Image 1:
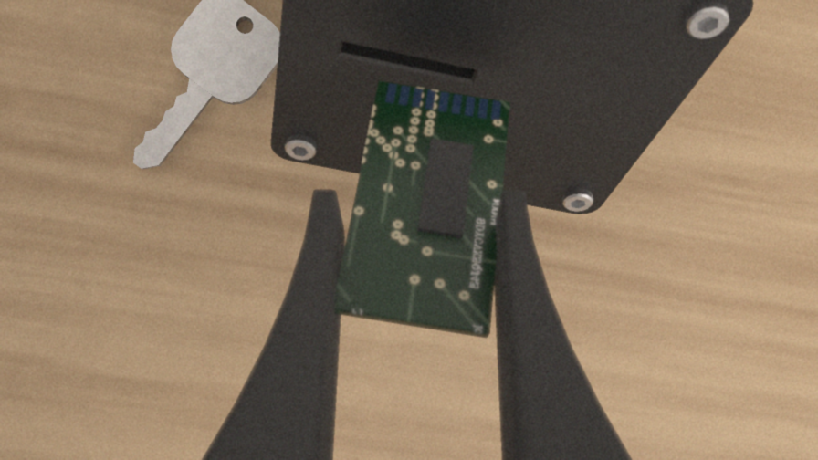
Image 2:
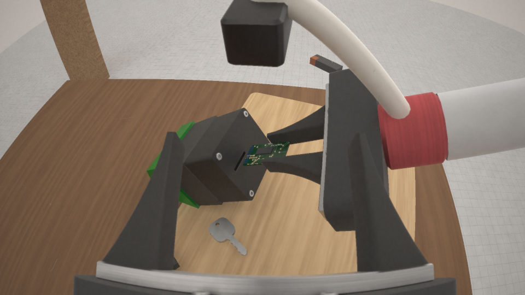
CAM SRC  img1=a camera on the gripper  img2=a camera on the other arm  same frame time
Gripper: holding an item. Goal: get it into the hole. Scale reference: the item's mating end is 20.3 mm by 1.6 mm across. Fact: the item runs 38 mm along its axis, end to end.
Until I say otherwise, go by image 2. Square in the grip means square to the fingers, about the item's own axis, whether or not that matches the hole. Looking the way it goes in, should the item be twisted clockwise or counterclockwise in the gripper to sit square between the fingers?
It should be twisted counterclockwise in the gripper.
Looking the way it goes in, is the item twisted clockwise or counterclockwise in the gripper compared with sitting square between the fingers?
It's twisted clockwise in the gripper.
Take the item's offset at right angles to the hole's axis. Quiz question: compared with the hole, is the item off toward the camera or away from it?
Away from it
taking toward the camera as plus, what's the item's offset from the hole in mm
-4.8 mm
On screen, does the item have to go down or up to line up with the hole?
Down
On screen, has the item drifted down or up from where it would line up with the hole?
Up
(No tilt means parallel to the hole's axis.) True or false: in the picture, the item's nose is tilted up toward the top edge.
True
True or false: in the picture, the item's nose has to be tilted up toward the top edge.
False
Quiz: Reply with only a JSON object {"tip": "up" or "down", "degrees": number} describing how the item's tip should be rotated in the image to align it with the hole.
{"tip": "down", "degrees": 5}
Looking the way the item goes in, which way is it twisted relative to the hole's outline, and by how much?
Counterclockwise, 7°
